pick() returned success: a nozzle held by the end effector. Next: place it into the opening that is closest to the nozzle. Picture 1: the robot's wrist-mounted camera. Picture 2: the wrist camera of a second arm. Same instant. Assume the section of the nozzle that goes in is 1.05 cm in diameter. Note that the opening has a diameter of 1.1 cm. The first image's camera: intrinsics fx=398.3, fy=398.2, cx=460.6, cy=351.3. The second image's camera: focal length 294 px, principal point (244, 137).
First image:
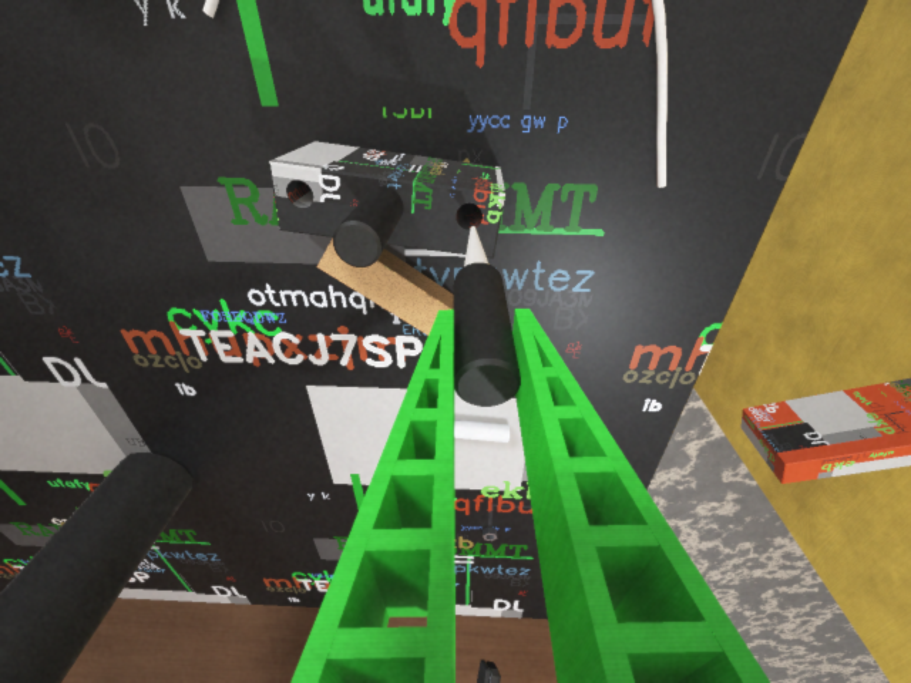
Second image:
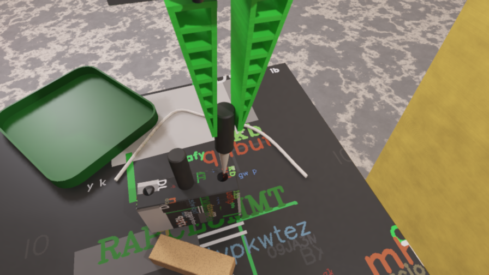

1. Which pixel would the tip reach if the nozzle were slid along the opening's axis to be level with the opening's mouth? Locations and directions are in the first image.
(473, 221)

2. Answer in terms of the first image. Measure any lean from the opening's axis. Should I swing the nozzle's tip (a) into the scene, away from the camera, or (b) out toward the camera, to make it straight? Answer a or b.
a

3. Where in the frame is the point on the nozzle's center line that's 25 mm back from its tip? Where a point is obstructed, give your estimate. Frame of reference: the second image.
(224, 158)

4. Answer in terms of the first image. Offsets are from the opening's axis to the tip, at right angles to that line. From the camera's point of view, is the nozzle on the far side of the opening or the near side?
The far side

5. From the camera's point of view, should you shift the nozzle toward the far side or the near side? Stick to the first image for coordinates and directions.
The near side

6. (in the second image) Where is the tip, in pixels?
(224, 172)

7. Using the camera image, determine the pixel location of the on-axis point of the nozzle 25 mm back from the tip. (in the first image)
(475, 257)

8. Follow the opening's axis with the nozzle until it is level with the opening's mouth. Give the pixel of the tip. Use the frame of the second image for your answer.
(224, 178)

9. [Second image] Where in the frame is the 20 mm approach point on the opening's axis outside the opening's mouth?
(220, 165)

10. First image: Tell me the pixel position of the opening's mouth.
(469, 216)

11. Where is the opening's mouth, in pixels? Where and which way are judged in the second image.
(222, 176)

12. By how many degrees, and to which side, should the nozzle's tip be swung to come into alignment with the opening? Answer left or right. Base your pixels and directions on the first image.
3 degrees, right

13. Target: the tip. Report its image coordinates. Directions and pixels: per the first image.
(473, 229)
